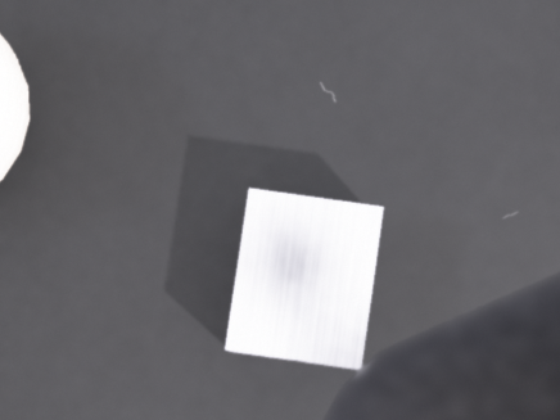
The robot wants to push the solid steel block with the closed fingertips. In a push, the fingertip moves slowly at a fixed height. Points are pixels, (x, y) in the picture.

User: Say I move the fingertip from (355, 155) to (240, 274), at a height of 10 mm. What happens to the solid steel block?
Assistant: It slides, and turns counterclockwise by about 40° (seen from above).
